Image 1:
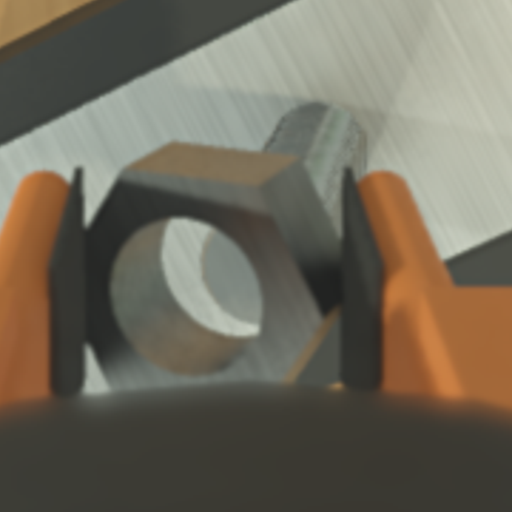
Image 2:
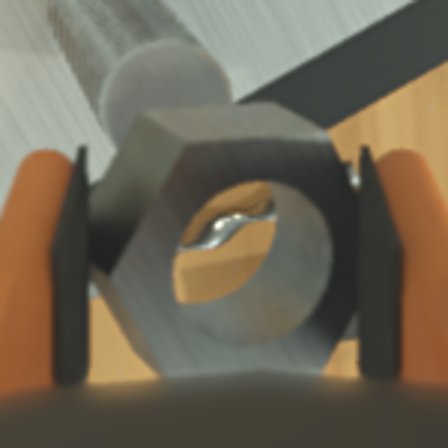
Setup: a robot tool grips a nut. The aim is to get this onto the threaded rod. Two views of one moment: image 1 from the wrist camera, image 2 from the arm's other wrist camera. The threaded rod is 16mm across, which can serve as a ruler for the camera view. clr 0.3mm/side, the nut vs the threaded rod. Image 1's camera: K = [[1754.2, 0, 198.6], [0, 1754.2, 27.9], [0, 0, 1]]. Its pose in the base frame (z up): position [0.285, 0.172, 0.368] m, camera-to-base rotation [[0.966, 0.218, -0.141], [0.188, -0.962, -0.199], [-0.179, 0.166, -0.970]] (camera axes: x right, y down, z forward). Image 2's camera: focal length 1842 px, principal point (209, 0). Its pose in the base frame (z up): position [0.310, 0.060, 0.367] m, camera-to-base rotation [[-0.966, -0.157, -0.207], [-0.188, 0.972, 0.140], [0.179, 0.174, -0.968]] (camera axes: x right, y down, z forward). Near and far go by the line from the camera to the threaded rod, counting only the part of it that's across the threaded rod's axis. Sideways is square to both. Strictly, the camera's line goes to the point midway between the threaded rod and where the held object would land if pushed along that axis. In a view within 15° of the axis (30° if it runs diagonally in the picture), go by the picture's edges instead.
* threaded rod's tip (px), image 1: (262, 267)
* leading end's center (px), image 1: (232, 262)
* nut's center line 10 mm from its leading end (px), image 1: (198, 288)
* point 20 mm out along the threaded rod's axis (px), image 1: (236, 321)
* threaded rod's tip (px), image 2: (167, 107)
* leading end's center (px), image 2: (202, 226)
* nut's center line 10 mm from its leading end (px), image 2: (239, 254)
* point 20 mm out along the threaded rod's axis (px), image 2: (197, 151)
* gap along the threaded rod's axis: 22.1 mm
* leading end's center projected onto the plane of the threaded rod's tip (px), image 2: (168, 170)
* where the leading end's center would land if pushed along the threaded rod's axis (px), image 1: (261, 208)
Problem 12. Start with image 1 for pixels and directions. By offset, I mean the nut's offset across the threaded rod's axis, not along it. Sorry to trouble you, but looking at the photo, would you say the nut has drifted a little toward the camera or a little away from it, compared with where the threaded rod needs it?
toward
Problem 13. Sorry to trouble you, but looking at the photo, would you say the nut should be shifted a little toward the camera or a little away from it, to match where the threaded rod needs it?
away
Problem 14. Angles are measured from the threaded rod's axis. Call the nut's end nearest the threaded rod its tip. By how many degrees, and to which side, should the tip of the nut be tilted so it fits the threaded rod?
10° to the left
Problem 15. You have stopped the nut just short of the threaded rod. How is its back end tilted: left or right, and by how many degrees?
Left, 10°
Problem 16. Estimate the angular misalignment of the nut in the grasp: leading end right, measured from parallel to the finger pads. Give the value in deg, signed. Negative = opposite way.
22
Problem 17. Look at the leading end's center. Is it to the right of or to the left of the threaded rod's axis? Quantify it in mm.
left, 3.4 mm
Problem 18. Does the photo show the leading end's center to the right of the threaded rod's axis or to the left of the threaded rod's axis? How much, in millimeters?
left, 3.4 mm
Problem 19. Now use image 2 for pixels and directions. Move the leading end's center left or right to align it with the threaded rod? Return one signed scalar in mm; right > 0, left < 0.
-0.1
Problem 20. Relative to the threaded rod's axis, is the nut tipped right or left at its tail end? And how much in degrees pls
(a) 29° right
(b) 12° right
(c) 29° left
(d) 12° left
b
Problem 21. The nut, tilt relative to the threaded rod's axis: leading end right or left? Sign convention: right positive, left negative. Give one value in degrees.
-12
